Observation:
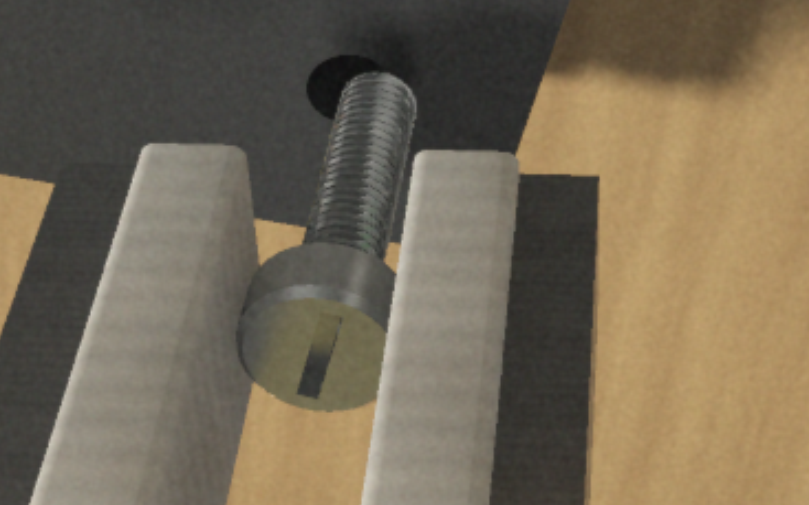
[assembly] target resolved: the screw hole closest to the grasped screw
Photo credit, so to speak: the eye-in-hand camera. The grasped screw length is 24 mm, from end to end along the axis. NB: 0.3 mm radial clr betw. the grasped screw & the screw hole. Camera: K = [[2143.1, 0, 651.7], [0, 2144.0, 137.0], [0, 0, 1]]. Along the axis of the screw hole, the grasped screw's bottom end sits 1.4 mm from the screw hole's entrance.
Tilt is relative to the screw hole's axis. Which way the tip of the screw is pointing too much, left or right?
It points too much to the right.
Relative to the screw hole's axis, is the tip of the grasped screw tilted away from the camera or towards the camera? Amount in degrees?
Away, 1°
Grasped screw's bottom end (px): (379, 101)
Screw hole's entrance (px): (349, 89)
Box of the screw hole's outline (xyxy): [306, 54, 392, 123]
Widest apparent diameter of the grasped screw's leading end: 76 px
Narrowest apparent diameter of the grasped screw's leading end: 59 px
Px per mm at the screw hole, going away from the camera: 12.4
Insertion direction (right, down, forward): [-0.09, -0.62, 0.78]
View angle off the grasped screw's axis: 37°
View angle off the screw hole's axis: 37°
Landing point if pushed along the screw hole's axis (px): (379, 88)
